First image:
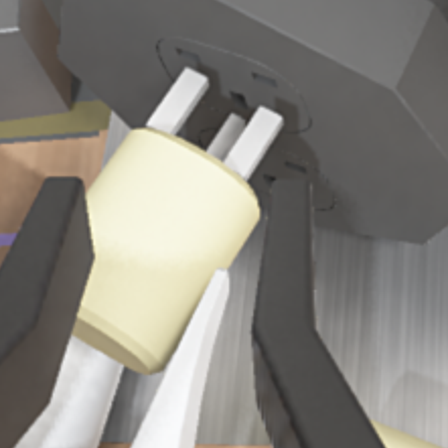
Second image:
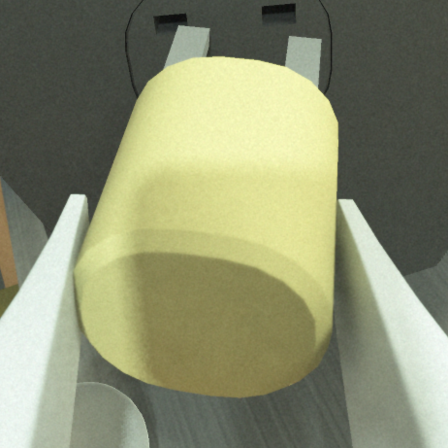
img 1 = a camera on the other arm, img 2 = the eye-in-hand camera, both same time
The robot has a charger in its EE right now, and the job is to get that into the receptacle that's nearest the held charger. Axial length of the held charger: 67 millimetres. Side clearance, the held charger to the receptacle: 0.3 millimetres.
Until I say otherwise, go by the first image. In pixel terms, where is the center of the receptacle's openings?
[233, 86]
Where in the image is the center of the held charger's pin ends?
[238, 109]
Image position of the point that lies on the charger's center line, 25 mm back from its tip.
[185, 189]
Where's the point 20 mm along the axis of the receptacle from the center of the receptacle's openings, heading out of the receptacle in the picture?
[198, 151]
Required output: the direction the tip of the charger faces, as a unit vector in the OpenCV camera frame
[0.48, -0.75, 0.45]
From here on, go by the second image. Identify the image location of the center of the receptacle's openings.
[228, 60]
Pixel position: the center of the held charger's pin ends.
[245, 80]
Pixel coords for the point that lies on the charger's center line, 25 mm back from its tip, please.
[230, 154]
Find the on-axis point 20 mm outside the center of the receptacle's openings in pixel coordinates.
[226, 114]
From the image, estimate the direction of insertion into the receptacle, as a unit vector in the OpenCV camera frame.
[0.08, -0.66, 0.75]
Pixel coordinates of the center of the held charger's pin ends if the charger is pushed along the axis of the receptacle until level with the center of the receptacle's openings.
[245, 67]
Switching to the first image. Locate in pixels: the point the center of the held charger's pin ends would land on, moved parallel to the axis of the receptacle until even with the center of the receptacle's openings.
[246, 94]
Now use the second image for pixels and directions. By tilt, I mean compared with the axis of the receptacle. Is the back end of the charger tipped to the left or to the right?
left
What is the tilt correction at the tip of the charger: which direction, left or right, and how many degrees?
Left, 6.0°
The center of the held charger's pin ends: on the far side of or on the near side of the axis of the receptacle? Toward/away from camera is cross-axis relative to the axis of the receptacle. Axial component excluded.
Far side
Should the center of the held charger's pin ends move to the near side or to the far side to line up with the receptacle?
Near side
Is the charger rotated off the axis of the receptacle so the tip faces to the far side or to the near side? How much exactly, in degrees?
0.9° to the near side
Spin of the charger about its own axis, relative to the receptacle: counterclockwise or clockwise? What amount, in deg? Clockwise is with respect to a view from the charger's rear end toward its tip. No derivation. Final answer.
8.3° clockwise
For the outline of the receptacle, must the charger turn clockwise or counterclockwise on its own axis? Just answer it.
Counterclockwise
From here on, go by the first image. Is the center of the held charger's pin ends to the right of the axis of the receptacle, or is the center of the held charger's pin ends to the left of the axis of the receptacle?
Right
